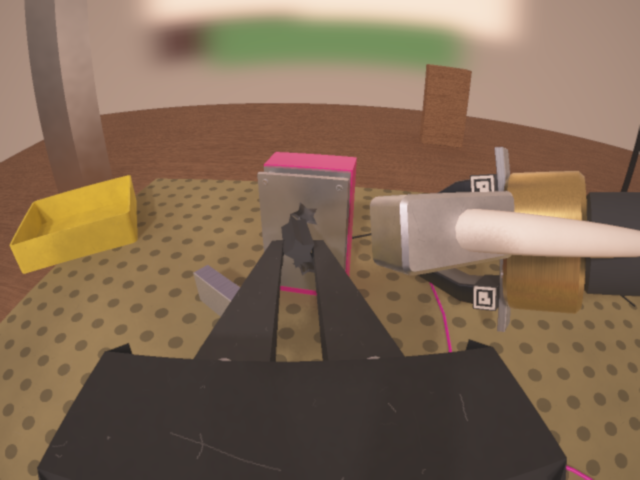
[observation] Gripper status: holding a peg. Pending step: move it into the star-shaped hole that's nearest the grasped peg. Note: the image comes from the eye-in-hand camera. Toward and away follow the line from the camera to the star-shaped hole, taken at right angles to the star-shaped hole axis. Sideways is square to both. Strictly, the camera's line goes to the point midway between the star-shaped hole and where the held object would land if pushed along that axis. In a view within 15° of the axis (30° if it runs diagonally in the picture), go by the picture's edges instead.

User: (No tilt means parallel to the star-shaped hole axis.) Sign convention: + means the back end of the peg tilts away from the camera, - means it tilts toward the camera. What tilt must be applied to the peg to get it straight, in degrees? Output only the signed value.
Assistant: +20.0

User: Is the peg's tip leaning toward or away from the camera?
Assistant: It's leaning away from the camera.

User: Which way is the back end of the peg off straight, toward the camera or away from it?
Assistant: Toward the camera, by 20.0°.

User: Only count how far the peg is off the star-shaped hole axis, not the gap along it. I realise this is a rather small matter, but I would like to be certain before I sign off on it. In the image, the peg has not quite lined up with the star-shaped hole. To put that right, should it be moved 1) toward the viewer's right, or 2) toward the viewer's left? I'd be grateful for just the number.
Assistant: 1

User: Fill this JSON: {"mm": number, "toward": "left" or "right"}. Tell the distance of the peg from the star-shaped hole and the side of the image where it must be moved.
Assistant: {"mm": 2.9, "toward": "right"}

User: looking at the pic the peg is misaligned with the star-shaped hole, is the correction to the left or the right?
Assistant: to the right

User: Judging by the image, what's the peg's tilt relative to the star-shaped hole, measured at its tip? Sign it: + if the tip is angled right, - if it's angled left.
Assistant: -11.5°

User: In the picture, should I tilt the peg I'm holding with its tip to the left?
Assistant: No
